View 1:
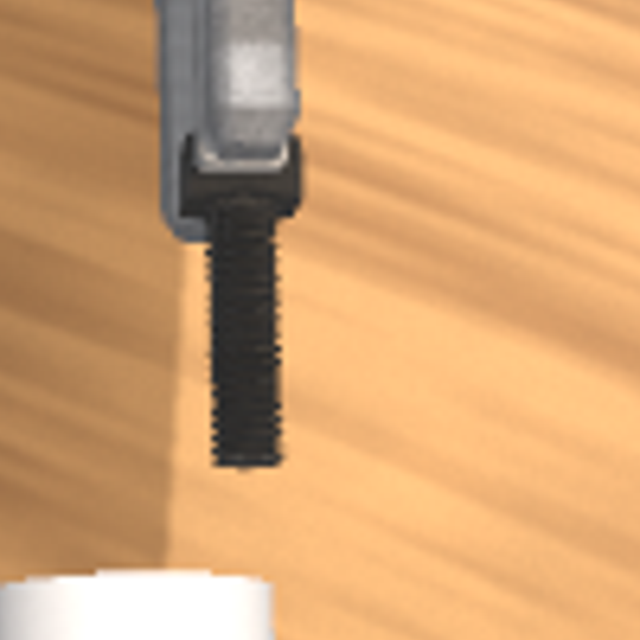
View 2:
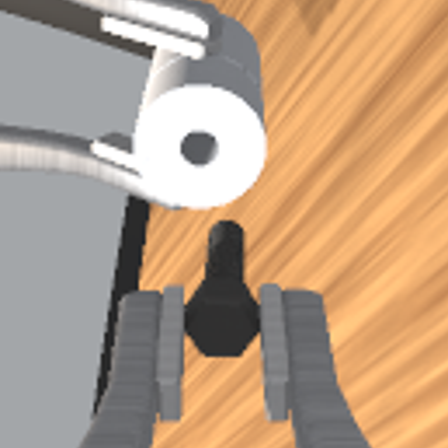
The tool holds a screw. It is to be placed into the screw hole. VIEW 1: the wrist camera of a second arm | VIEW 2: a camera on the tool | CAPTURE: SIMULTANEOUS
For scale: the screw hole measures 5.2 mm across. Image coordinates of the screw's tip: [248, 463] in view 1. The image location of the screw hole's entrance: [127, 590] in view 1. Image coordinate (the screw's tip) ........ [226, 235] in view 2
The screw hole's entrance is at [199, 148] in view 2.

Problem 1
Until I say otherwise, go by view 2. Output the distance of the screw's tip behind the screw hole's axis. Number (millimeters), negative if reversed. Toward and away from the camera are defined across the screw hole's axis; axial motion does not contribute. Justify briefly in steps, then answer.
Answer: View 2: tip at [226, 235], screw hole at [199, 148]
View 1: tip at [248, 463], screw hole at [127, 590]
Let g be the gap along the axis, d the offset away from view 2's camera, and s the offset to the right in view 2
s ≈ 4.3 mm
In view 2 it looks 11.2 mm out along the axis: 0.39 g + 0.92 d - 0.04 s = 11.2
In view 1 it looks 8.3 mm out along the axis: 0.99 g - 0.01 d - 0.11 s = 8.3
Solving: g = 8.9 mm, d = 8.6 mm
Final answer: 8.6
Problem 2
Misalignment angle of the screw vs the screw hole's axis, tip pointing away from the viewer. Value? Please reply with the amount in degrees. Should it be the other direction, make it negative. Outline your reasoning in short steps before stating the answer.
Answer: Tip at [226, 235]
20 mm back along its center line: [222, 317]
If it were straight, that would be at [225, 317]
The difference has a component of 0.1 px away from the viewer
At about 7.35 px/mm, that's 0.1 / 7.35 = 0.0 mm
Its rear end leans asin(0.0 / 20) = 0° that way
Final answer: 0
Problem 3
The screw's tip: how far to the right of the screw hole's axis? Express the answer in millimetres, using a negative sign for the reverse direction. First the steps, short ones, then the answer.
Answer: Tip at [226, 235], screw hole at [199, 148]
Gap along the axis ≈ 8.9 mm
Pushed straight in, it lands at [227, 205]
Its miss has a component of 30.8 px to the right
Scale that way ≈ 7.21 px/mm
Offset = 30.8 / 7.21 = 4.3 mm
Final answer: 4.3
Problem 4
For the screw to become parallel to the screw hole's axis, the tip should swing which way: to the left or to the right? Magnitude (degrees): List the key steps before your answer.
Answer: Tip at [226, 235]
20 mm back along its center line: [222, 317]
If it were straight, that would be at [225, 317]
The difference has a component of 3.6 px to the left
At about 8.67 px/mm, that's 3.6 / 8.67 = 0.4 mm
Its rear end leans asin(0.4 / 20) = 1° that way, so its tip points to the right
Final answer: Left, 1°
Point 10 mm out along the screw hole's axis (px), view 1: [123, 435]
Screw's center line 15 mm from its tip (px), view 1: [242, 247]
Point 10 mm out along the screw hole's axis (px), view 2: [196, 178]
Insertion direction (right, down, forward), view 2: [-0.03, -0.57, 0.82]
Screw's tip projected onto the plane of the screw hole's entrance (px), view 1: [251, 596]
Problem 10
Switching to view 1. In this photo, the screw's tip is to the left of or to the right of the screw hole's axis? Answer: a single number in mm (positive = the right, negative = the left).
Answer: 8.0
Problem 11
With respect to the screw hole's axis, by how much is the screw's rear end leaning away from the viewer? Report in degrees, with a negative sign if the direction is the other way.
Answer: -1
